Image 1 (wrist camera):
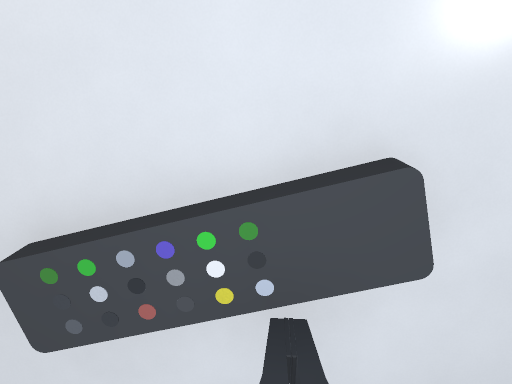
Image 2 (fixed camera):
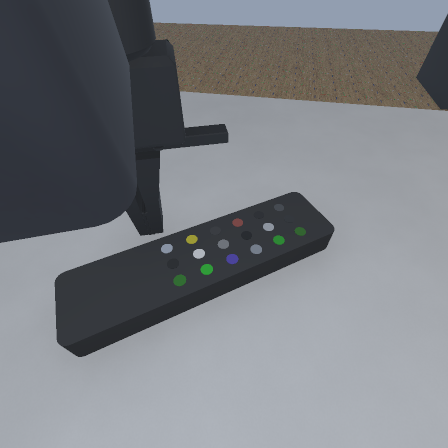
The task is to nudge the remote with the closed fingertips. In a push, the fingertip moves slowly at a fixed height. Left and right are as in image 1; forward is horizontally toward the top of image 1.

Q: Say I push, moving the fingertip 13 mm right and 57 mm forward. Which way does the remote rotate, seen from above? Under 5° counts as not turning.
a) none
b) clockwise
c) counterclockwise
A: c

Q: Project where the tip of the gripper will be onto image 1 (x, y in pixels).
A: [329, 203]

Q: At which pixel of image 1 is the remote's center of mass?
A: [209, 259]

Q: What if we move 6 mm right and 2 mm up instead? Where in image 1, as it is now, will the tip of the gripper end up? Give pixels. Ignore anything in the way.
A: [302, 336]

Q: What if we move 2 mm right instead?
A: [291, 332]
